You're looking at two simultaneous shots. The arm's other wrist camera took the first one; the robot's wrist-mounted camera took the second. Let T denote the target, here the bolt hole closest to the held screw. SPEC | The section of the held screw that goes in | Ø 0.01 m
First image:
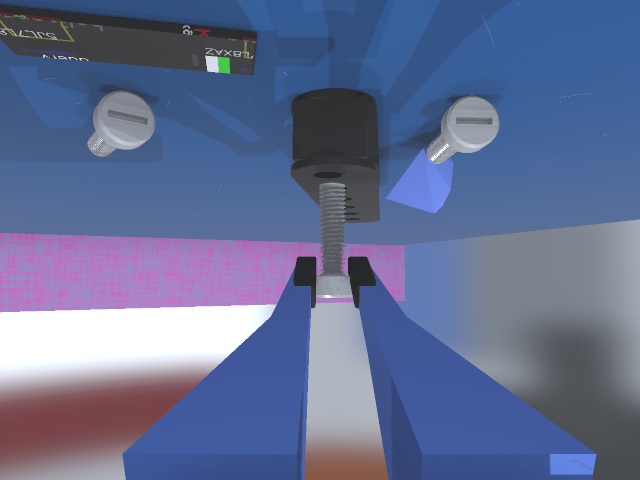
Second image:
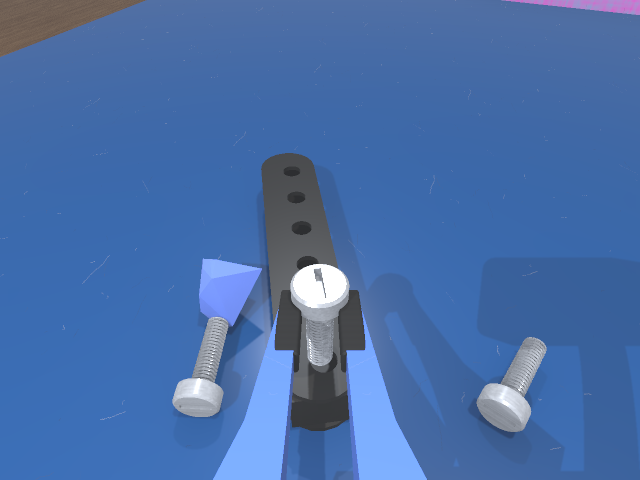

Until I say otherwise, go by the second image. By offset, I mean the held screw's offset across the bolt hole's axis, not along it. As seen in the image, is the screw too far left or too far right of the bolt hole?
Too far left
